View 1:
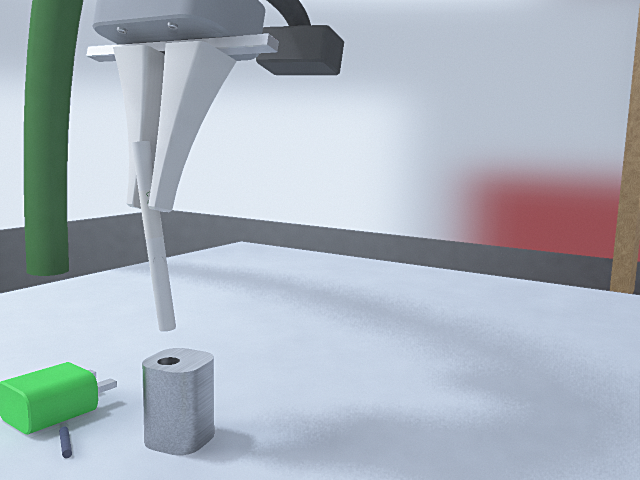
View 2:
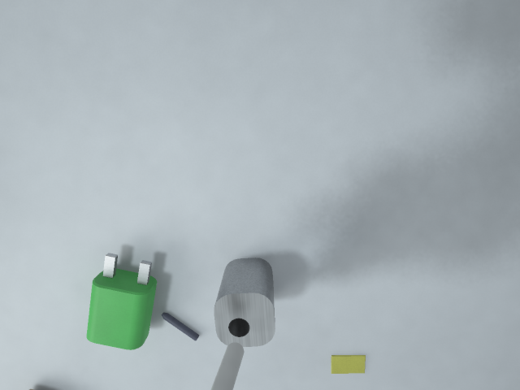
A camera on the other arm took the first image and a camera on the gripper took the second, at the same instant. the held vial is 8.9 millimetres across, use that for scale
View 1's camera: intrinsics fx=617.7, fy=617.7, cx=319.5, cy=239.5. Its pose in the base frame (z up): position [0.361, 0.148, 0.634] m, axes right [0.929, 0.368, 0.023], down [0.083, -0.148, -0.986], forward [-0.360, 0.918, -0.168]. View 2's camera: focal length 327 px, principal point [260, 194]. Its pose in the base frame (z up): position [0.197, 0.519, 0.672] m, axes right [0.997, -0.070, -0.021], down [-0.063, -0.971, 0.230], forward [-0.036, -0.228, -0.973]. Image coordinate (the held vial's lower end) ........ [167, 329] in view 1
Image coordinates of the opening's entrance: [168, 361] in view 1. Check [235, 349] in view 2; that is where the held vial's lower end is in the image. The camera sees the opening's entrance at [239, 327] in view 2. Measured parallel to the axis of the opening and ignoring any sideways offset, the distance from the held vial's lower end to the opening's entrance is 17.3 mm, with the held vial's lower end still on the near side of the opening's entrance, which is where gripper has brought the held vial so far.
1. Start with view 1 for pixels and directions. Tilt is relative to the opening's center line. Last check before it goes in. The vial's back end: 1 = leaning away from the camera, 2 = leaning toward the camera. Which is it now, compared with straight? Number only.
1
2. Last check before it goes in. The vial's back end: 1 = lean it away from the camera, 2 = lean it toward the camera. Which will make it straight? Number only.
2
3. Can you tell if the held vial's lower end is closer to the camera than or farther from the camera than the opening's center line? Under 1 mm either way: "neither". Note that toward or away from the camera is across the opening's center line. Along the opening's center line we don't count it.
neither
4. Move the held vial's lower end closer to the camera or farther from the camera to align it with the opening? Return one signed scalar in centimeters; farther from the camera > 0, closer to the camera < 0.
-0.02
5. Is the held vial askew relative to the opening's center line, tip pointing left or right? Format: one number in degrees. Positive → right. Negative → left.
6.8
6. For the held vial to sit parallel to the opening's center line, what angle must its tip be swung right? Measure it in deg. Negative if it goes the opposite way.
-6.8
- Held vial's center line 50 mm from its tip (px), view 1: [154, 235]
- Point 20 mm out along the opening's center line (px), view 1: [167, 324]
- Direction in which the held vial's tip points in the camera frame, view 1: [0.11, 0.99, 0.12]
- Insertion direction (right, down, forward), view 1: [-0.02, 0.99, 0.17]
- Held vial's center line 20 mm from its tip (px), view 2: [225, 380]
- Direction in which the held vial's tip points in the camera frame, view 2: [0.16, -0.24, 0.96]
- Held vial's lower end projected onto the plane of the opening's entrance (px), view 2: [238, 327]
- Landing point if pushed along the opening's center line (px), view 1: [168, 360]
